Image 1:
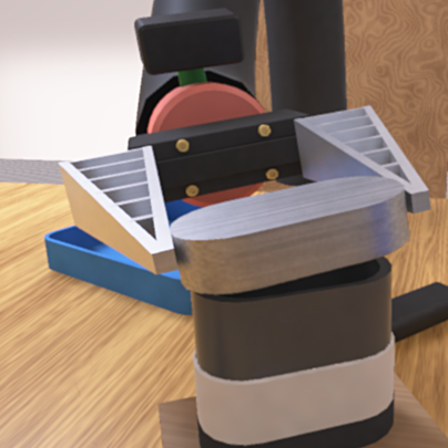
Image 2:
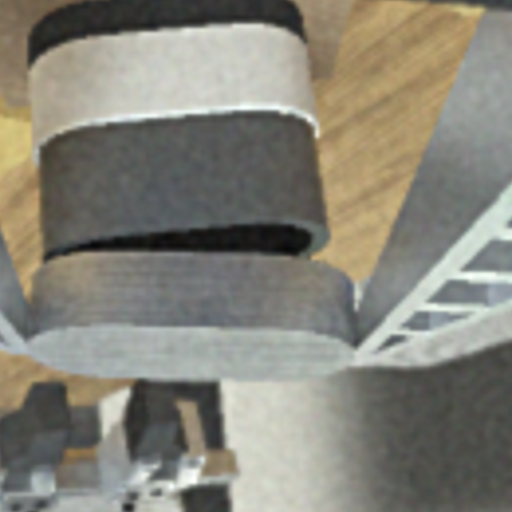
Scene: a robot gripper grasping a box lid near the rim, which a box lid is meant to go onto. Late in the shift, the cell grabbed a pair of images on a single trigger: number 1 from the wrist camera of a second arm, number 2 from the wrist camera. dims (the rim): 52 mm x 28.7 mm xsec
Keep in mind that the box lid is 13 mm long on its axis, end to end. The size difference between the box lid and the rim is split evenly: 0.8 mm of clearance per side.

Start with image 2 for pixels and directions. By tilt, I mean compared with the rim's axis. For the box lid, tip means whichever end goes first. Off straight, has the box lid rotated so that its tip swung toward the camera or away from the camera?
Away from the camera
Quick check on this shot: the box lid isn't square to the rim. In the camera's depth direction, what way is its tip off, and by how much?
Away from the camera, 4°
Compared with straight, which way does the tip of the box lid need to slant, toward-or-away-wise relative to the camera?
Toward the camera
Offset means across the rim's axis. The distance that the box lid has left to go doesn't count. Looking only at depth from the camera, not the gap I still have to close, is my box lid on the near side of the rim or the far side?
It's on the far side.
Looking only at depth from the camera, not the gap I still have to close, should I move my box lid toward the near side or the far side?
Toward the near side.
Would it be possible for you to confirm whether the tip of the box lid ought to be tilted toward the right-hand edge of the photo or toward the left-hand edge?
It ought to be tilted toward the left-hand edge.
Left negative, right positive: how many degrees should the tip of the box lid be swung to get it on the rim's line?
-7°
